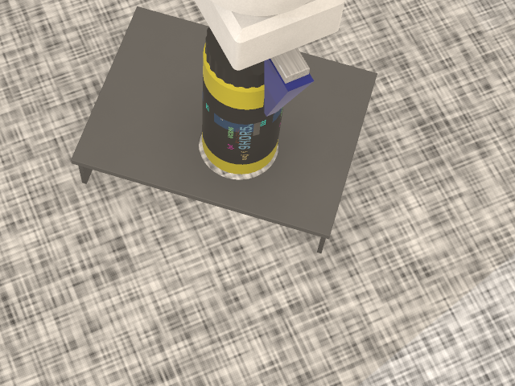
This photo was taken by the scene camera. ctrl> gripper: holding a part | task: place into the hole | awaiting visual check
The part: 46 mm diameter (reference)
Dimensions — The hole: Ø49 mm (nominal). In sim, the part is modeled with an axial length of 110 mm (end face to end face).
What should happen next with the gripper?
It's lined up and straight, so slide it straight in.
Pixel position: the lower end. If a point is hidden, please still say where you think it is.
[239, 142]
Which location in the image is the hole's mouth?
[238, 143]
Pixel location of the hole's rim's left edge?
[198, 140]
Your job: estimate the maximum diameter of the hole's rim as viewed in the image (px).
80 px
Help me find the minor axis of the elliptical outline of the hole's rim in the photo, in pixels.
70 px
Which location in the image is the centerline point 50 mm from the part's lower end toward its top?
[243, 99]
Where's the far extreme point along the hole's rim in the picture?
[241, 109]
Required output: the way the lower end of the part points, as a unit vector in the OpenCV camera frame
[-0.05, 0.44, 0.90]
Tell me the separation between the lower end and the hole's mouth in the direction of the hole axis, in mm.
1.8 mm
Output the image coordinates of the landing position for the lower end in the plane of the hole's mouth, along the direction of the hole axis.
[239, 143]
